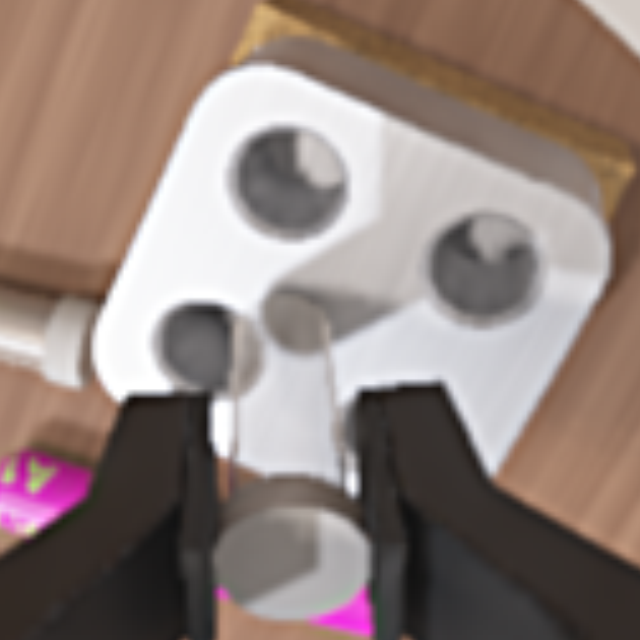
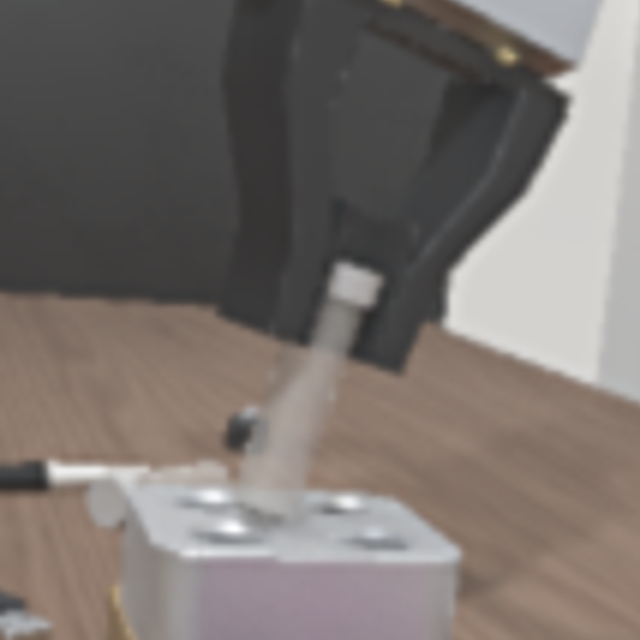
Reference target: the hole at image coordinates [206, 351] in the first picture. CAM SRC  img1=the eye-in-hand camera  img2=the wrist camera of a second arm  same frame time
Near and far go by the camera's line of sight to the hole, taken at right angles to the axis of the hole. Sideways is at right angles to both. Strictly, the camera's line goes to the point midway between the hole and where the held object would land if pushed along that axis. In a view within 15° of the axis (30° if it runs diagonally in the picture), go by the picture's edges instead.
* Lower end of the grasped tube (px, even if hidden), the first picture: [281, 332]
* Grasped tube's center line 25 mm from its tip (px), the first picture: [285, 424]
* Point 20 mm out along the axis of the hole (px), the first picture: [167, 410]
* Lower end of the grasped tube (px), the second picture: [261, 512]
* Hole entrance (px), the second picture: [228, 534]
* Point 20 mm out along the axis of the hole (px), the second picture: [236, 435]
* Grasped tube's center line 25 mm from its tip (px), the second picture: [299, 397]
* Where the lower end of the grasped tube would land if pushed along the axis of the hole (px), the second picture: [260, 524]
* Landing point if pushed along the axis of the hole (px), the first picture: [285, 325]
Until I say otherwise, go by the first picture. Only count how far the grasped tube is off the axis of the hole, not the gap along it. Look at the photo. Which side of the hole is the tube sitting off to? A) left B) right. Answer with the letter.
B
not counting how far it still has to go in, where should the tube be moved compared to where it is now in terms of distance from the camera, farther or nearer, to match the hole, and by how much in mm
farther, 10 mm
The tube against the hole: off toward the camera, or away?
toward the camera
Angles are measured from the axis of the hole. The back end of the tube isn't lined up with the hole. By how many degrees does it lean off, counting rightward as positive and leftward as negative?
+13°
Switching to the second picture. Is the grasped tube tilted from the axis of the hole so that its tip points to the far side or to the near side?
Near side
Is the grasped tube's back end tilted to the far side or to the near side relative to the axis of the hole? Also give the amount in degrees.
4 degrees to the far side
